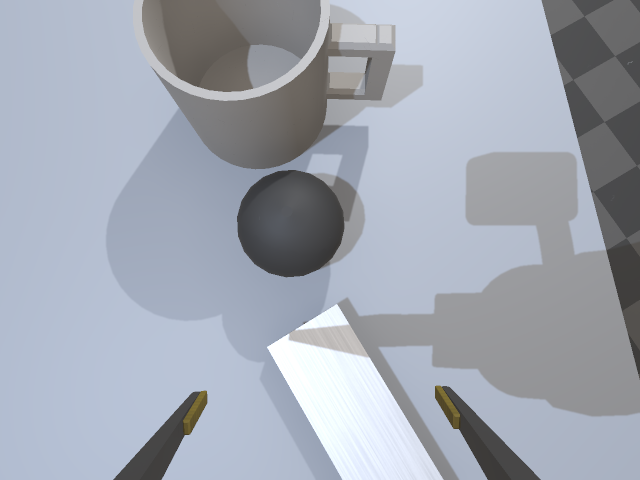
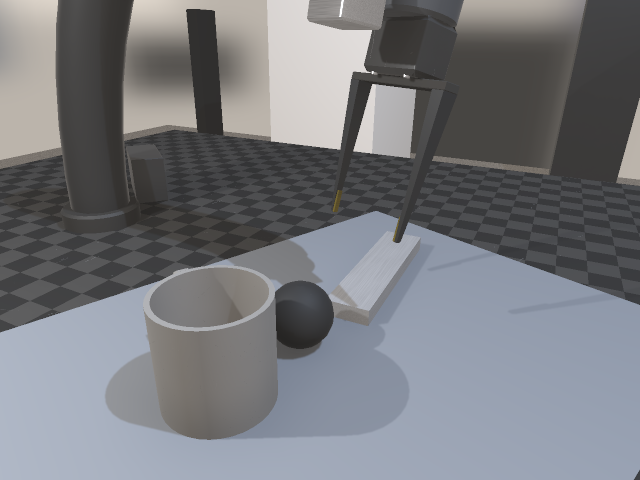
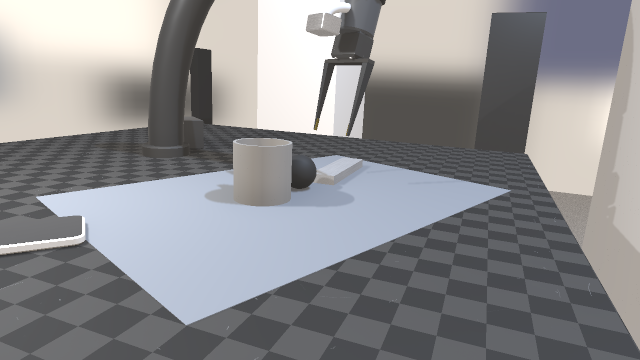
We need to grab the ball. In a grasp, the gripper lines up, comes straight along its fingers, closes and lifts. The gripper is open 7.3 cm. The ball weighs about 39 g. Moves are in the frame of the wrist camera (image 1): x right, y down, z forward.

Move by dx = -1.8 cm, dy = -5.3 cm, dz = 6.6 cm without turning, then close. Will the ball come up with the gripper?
Yes

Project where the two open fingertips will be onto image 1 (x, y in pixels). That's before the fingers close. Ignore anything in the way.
[207, 233] and [359, 230]
